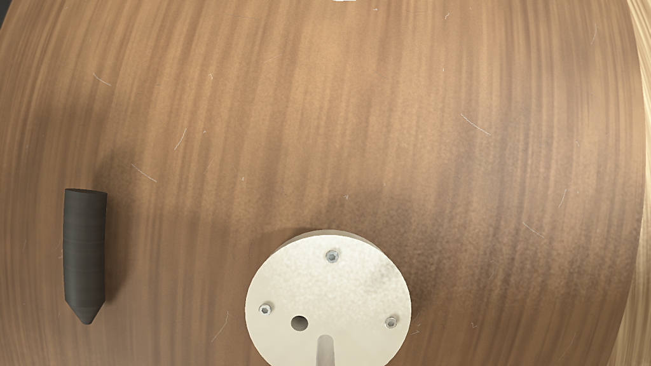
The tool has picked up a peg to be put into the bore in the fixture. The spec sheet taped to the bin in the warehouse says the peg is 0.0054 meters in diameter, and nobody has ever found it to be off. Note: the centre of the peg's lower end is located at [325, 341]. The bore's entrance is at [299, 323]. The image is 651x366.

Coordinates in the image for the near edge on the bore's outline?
[300, 315]
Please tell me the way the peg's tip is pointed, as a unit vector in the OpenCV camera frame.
[0.00, 0.03, 1.00]
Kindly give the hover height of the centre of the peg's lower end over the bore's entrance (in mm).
15.9 mm
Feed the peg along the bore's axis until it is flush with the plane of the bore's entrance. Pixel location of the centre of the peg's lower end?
[325, 323]
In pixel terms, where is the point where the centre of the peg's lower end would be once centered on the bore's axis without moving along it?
[295, 341]
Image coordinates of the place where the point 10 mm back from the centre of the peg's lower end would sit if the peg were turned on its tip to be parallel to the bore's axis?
[325, 356]
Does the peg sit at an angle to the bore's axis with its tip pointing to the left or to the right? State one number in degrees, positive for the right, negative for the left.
0
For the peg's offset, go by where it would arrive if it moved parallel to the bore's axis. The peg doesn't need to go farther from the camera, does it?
Yes, it does.
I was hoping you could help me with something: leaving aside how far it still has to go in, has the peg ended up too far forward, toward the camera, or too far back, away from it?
forward
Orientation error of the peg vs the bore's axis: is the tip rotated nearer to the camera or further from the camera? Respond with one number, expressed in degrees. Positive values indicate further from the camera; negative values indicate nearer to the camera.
0
